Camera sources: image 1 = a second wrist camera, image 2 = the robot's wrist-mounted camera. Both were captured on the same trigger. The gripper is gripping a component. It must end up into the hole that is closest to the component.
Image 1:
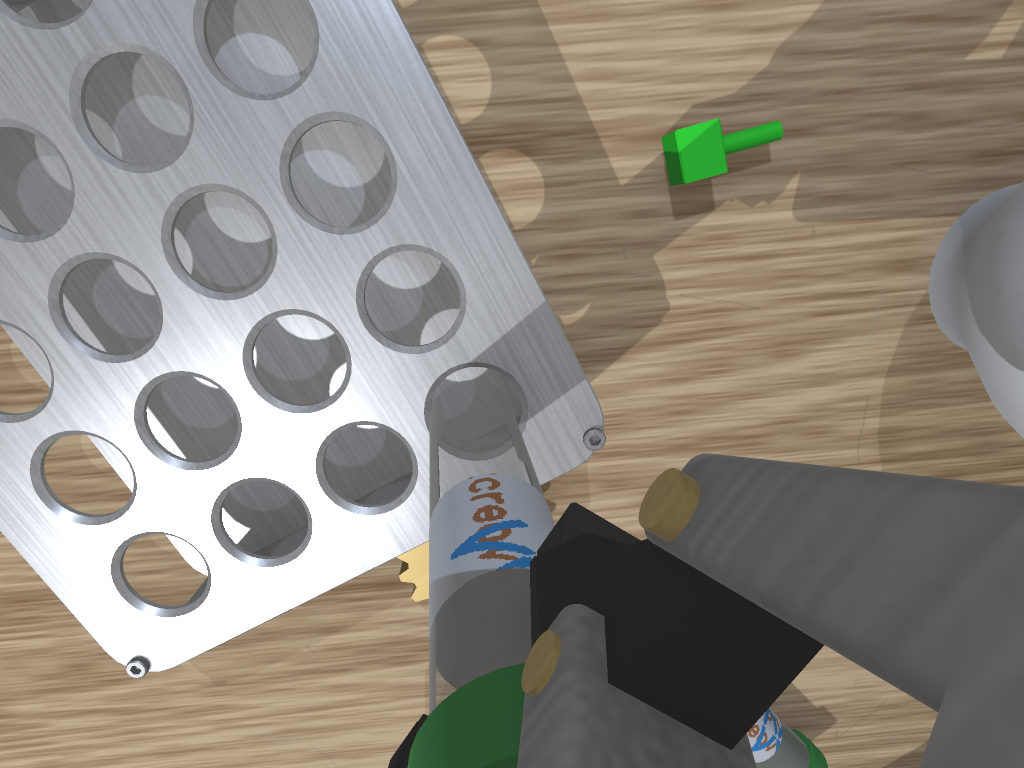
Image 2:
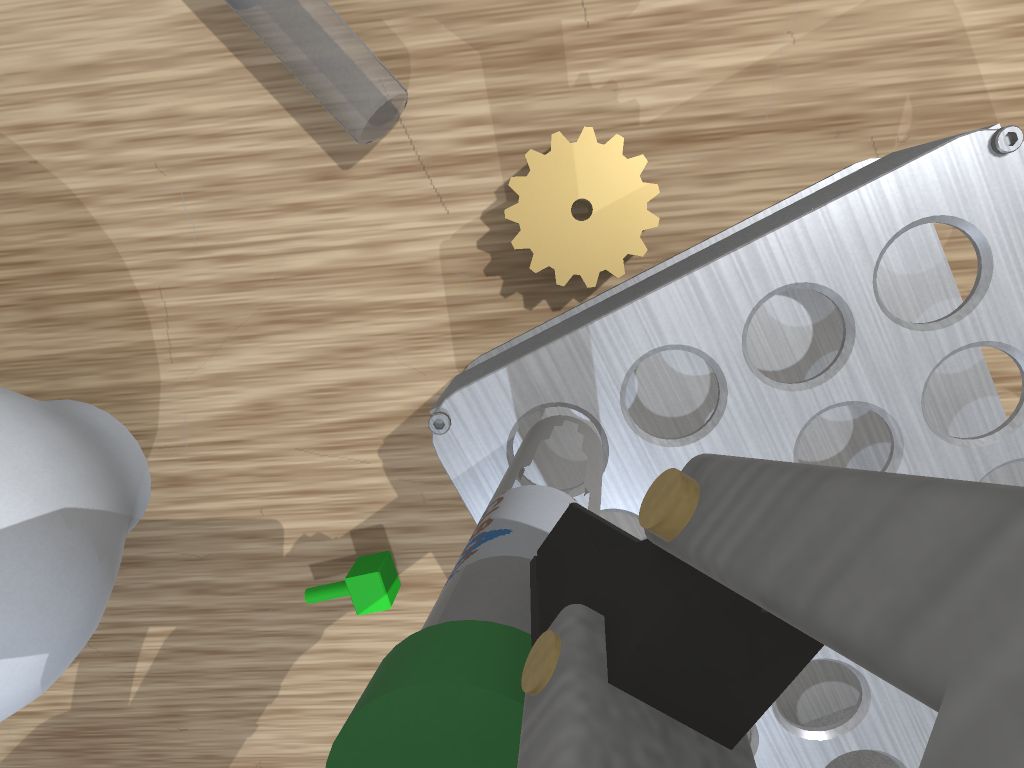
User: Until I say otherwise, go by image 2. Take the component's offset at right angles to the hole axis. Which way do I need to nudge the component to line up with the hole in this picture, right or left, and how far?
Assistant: Left, 1.2 mm

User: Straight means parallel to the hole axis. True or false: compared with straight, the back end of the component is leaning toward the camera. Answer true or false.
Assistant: true

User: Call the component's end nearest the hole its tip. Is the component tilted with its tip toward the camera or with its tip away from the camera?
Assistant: It's tilted 3° with its tip away from the camera.

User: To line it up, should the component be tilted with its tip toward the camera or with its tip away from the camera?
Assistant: Tilt it 3° with its tip toward the camera.

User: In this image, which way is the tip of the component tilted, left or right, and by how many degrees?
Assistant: Right, 5 degrees

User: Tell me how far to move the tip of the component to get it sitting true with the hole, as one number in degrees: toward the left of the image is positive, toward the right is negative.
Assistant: 5°

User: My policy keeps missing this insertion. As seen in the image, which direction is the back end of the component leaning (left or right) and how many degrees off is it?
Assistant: Left, 5 degrees
